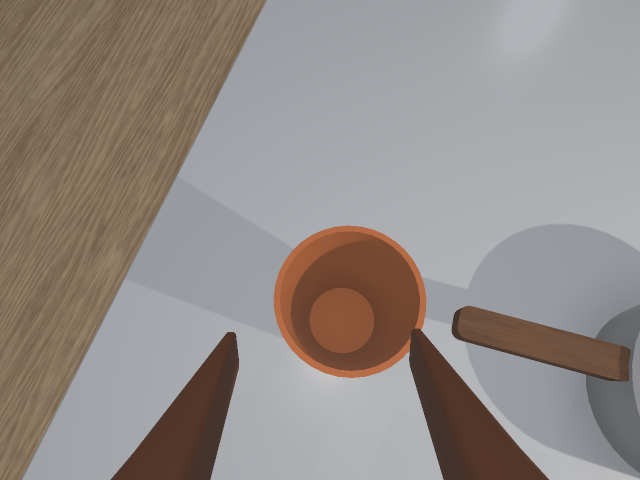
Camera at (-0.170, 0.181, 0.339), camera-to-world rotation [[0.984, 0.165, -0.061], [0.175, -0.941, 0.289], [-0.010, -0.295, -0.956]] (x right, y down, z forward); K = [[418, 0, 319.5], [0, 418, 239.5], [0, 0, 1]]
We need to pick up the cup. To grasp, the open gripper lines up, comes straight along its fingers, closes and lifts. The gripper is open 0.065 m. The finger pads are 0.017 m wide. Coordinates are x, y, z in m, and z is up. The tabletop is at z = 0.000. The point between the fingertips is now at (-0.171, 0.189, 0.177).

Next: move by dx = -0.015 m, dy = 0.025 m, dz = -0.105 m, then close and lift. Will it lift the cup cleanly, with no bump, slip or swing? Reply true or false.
false

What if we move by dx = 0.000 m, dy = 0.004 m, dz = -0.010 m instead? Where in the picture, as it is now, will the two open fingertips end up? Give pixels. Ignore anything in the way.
(245, 338) and (406, 335)

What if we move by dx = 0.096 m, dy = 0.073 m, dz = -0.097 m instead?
(441, 265) and (543, 263)

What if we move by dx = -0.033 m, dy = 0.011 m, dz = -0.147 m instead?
(236, 334) and (326, 332)

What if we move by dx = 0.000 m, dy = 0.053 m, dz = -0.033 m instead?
(276, 242) and (409, 239)

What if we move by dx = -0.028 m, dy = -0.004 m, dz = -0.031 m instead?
(188, 349) and (333, 346)

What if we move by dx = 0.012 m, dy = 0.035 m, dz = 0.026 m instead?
(280, 246) and (471, 243)

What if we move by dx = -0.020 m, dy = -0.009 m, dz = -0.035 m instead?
(205, 363) and (349, 361)

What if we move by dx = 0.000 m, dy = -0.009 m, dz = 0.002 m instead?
(231, 371) and (408, 368)
